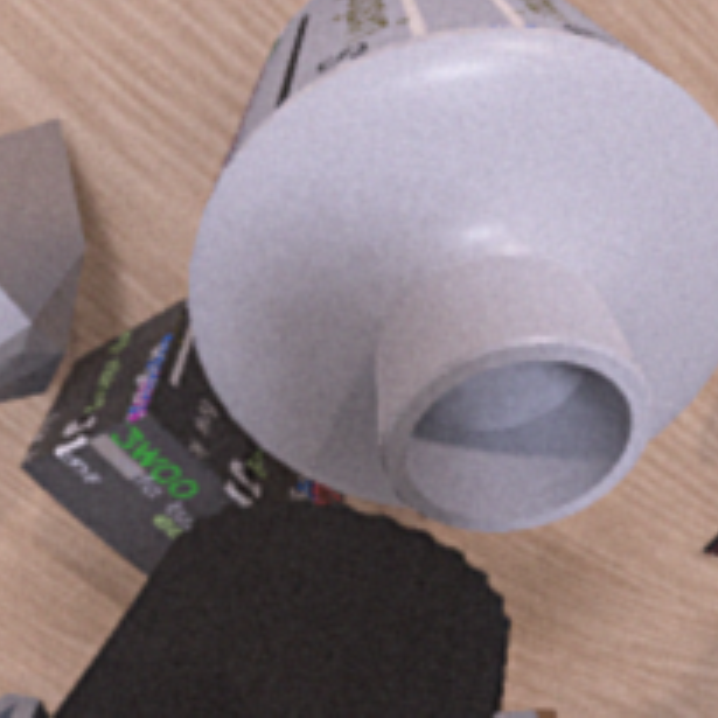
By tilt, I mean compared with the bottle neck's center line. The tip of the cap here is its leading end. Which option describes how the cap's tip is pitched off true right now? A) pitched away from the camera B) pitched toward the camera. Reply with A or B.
A

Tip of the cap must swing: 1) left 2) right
1

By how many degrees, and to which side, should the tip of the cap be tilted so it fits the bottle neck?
12° to the left

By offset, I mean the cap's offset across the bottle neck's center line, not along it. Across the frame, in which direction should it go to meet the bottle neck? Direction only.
right

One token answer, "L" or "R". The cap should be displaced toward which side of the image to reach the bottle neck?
R

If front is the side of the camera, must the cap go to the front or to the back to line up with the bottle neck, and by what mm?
To the front, 13 mm.

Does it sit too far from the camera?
Yes.

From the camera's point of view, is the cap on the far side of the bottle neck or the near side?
The far side
